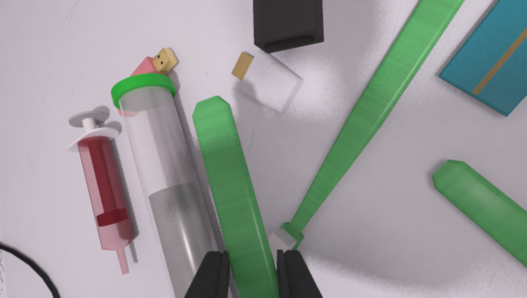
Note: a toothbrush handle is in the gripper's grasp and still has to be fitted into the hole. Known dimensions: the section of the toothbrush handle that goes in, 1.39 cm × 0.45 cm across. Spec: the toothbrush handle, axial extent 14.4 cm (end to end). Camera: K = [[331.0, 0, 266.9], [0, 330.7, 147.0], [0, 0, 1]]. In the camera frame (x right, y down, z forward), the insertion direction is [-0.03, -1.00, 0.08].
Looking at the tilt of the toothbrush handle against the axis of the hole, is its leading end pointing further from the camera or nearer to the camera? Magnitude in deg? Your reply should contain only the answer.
6.3° further
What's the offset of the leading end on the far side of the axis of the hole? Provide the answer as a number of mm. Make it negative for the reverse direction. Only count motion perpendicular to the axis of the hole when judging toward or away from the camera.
18.4
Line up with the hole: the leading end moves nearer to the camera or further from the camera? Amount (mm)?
18.4 mm nearer
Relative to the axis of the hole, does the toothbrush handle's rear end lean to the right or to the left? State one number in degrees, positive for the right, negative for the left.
14.2
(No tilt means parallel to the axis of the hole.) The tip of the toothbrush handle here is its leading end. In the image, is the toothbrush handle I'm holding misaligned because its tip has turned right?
No
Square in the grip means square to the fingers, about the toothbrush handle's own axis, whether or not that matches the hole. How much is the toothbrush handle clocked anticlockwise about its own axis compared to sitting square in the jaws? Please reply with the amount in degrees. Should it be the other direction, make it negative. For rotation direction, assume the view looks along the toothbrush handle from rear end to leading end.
16.9
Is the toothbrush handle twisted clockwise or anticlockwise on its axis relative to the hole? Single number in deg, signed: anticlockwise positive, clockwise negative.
-13.2
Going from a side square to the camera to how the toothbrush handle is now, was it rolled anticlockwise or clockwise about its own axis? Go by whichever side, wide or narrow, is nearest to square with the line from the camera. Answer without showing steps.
anticlockwise
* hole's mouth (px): [288, 42]
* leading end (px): [208, 99]
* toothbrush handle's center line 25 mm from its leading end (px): [226, 170]
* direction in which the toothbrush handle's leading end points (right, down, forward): [-0.28, -0.95, 0.17]
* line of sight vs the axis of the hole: 67.8°
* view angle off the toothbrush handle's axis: 69.7°
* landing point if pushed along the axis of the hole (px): [207, 64]
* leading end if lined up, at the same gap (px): [290, 84]
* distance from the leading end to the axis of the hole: 31.7 mm
